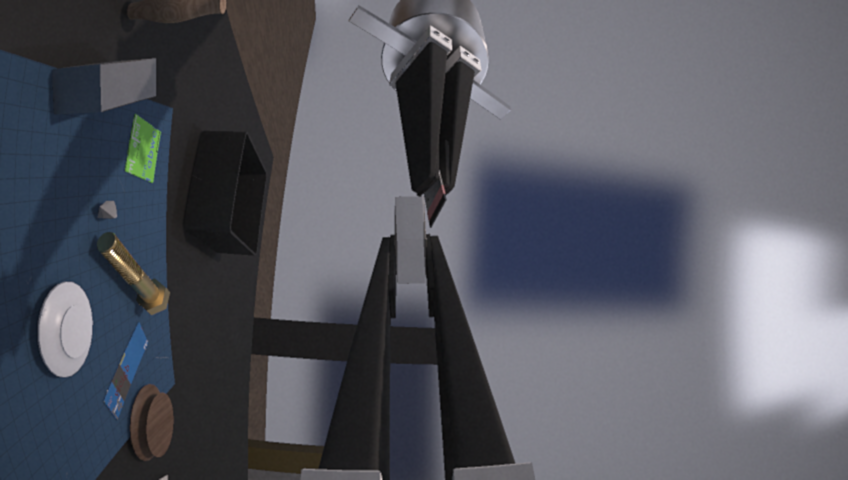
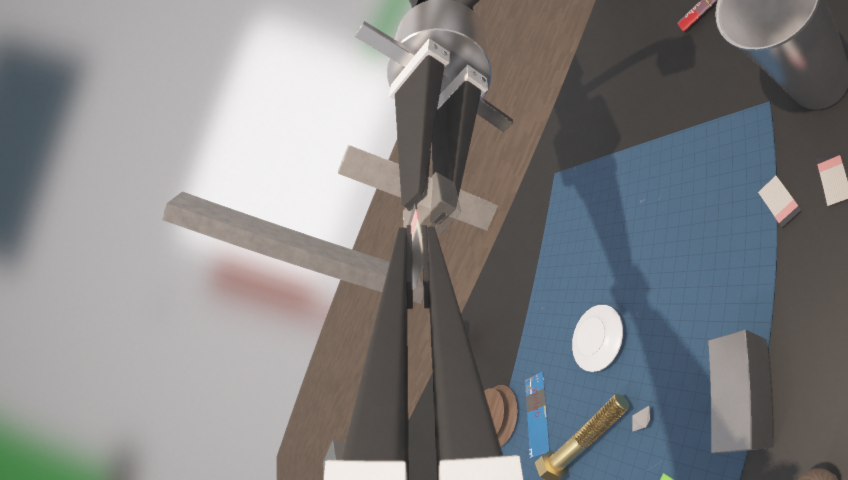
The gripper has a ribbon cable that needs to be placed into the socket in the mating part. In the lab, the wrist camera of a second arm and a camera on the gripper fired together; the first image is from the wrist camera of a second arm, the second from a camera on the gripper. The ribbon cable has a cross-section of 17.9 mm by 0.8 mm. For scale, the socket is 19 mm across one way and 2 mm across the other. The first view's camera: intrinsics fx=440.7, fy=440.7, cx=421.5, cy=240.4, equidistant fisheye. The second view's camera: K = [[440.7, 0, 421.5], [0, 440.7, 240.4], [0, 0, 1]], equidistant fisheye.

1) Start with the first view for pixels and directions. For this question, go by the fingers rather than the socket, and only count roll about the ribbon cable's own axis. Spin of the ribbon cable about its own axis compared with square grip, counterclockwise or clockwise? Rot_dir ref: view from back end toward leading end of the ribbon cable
clockwise
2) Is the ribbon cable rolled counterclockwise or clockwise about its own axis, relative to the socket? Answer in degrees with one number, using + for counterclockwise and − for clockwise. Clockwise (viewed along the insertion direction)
21
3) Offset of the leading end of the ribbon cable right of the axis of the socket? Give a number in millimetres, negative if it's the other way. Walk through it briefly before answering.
Leading end at (438, 214), socket at (409, 220)
Gap along the axis ≈ 2.7 mm
Pushed straight in, it lands at (438, 218)
Its miss has a component of 28.5 px right
Scale that way ≈ 2.27 px/mm
Offset = 28.5 / 2.27 = 12.6 mm
So: 12.6
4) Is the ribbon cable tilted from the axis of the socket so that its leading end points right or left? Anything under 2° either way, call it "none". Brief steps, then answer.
Leading end at (438, 214)
10 mm back along its center line: (434, 199)
If it were straight, that would be at (436, 198)
The difference has a component of 1.9 px left
At about 2.17 px/mm, that's 1.9 / 2.17 = 0.9 mm
Its back end leans asin(0.9 / 10) = 5° that way, so its leading end points right
So: right
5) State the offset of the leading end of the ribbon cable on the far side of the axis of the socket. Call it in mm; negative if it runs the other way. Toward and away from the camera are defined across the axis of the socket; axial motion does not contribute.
0.0
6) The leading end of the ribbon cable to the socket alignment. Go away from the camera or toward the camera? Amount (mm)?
0.0 mm
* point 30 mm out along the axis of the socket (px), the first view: (408, 175)
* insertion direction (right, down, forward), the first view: [0.04, 0.75, -0.66]
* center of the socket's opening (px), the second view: (432, 227)
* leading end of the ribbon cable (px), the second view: (410, 218)
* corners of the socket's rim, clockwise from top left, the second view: (443, 212), (446, 214), (422, 241), (418, 240)
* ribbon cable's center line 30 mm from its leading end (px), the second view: (418, 268)
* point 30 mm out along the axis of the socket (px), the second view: (438, 273)
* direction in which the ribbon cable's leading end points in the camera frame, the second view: [-0.12, -0.70, 0.71]
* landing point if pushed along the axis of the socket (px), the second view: (410, 215)
